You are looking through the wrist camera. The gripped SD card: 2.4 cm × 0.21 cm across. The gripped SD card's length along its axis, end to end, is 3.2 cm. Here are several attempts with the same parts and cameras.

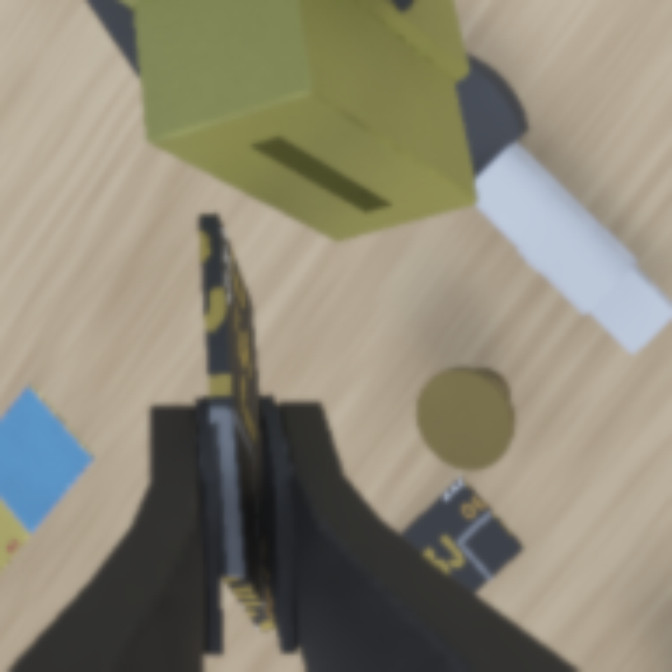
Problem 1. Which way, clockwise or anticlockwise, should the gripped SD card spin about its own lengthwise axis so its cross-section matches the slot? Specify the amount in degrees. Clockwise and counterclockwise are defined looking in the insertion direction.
Anticlockwise, 21°

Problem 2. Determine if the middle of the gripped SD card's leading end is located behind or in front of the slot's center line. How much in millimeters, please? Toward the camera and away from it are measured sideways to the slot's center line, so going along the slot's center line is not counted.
Behind, 11.7 mm

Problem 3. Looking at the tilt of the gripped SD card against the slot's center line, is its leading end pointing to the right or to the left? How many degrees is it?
Right, 2°

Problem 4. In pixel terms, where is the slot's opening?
[325, 177]

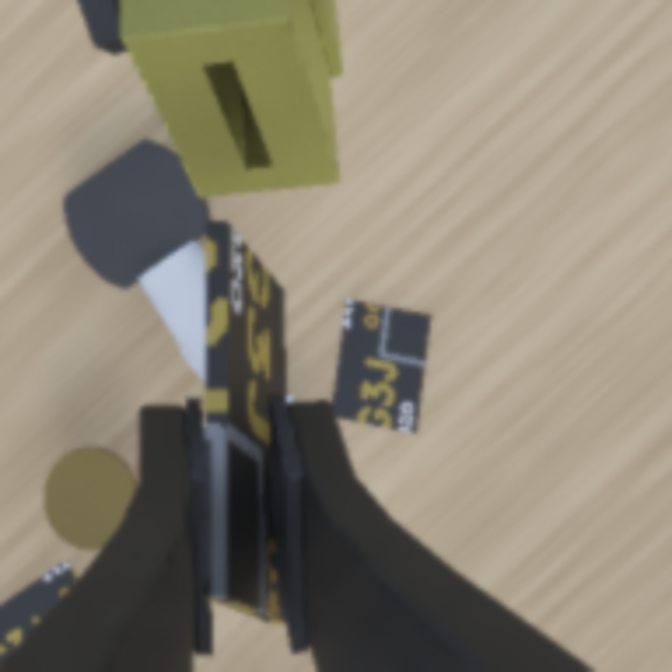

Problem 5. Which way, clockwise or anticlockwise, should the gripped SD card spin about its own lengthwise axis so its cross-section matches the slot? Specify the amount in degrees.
Clockwise, 4°

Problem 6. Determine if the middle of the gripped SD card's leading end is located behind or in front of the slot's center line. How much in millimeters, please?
Behind, 0.3 mm

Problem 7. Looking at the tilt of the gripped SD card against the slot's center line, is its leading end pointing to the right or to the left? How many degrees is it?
Right, 3°

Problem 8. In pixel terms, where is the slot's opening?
[240, 118]

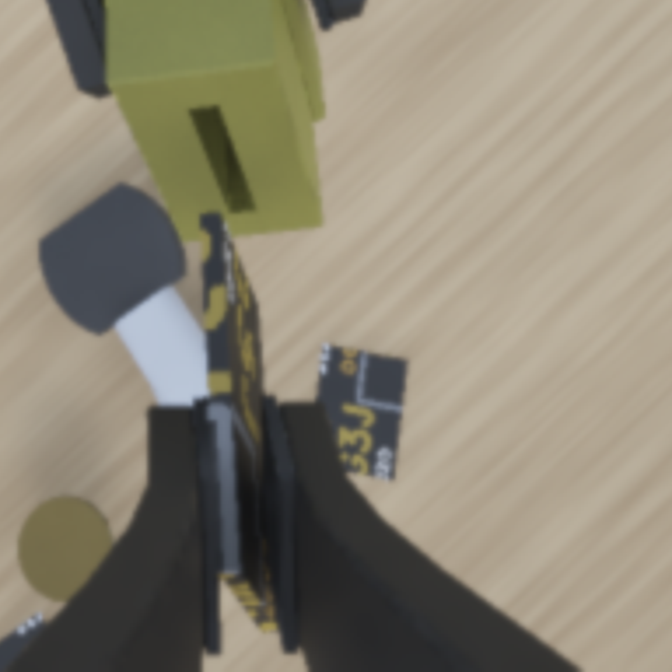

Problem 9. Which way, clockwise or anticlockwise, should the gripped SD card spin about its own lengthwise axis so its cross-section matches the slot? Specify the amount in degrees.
0°

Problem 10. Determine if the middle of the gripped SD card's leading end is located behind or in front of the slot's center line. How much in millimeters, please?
Behind, 0.2 mm

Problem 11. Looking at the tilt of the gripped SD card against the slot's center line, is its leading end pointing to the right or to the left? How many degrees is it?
0°

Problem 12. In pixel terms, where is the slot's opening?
[224, 162]
